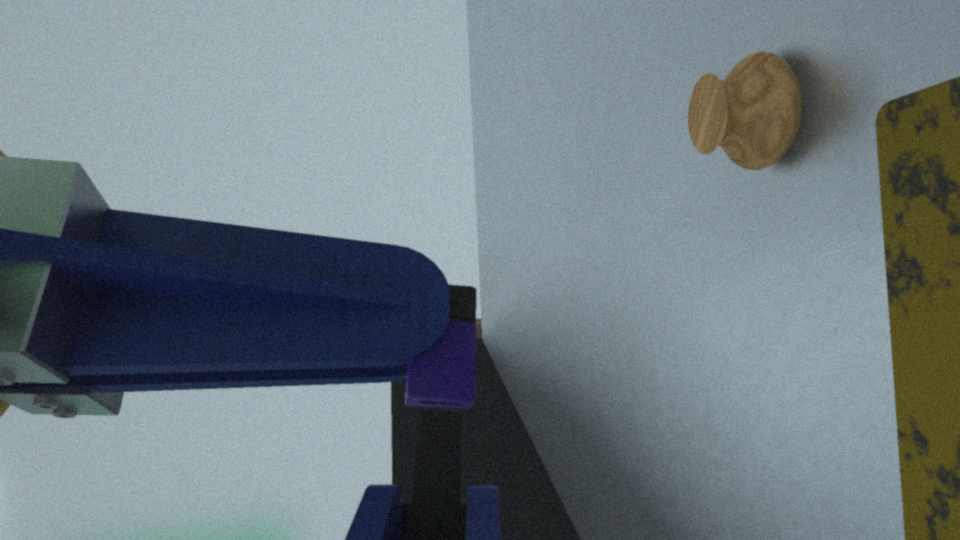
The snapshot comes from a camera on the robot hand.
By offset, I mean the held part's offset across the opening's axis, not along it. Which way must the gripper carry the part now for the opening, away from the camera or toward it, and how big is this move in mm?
Away from the camera, 15 mm.
